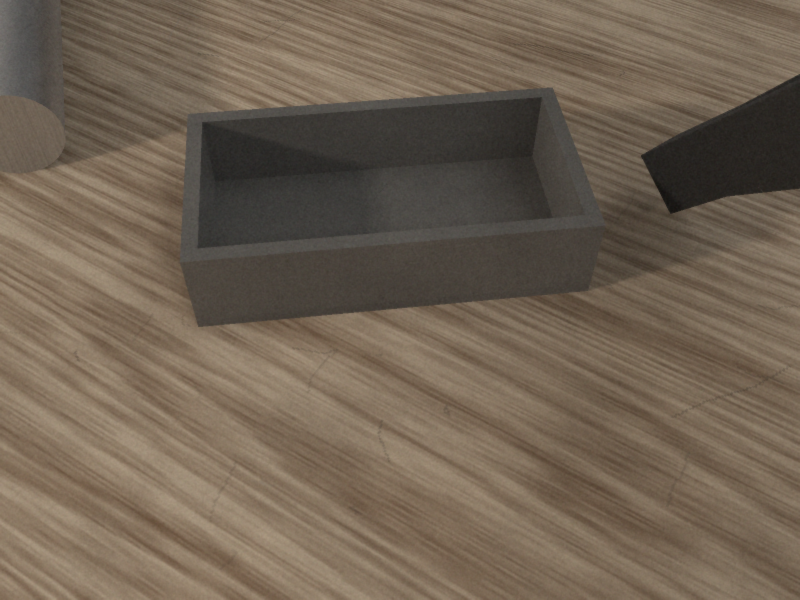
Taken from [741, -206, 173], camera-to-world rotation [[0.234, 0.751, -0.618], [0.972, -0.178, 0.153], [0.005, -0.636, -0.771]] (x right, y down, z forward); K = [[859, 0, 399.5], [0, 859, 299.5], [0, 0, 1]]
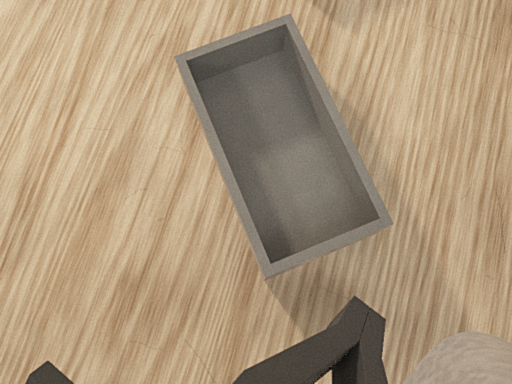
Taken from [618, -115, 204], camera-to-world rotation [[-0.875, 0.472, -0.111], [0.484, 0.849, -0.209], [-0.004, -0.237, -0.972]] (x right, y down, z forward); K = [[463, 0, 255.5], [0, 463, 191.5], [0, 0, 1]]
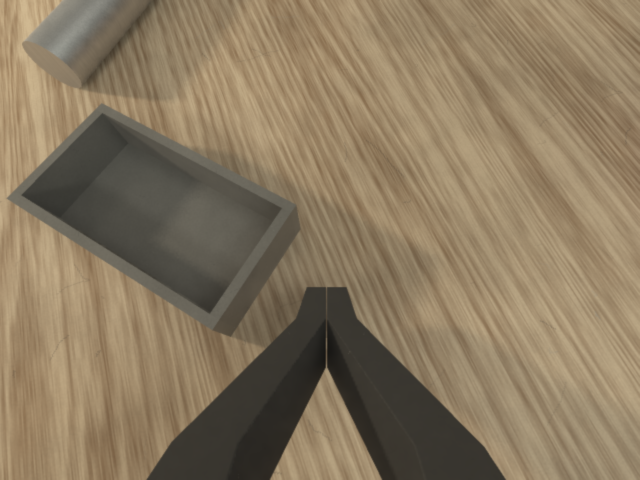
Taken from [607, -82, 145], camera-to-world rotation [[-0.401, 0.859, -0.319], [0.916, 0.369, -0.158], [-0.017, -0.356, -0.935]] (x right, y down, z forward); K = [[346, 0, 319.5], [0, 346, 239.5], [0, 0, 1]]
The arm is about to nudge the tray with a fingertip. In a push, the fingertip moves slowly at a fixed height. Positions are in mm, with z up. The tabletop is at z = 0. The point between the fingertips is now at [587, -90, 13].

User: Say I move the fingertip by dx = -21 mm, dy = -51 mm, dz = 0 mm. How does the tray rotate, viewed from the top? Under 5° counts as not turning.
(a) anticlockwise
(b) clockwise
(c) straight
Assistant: a
